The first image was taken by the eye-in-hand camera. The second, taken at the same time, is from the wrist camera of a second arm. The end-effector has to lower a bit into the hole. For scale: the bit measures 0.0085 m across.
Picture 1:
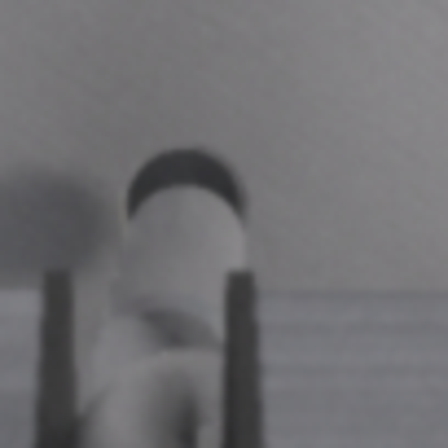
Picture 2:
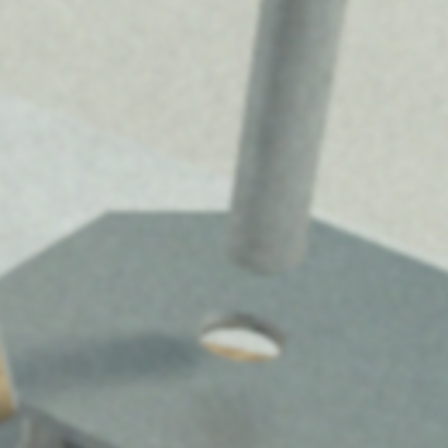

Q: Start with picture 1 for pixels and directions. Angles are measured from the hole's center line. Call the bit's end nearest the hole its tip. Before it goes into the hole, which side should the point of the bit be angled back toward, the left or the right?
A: It should be angled back toward the left.

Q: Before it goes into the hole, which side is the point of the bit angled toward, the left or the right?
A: It's angled toward the right.

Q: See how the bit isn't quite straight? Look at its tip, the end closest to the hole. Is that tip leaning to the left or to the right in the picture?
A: Right

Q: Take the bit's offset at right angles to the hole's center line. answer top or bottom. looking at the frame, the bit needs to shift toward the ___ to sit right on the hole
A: top

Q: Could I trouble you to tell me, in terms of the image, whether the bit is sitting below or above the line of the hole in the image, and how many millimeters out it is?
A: Below, 1.0 mm

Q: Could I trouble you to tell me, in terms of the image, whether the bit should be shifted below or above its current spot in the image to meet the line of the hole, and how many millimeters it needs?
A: Above, 1.0 mm
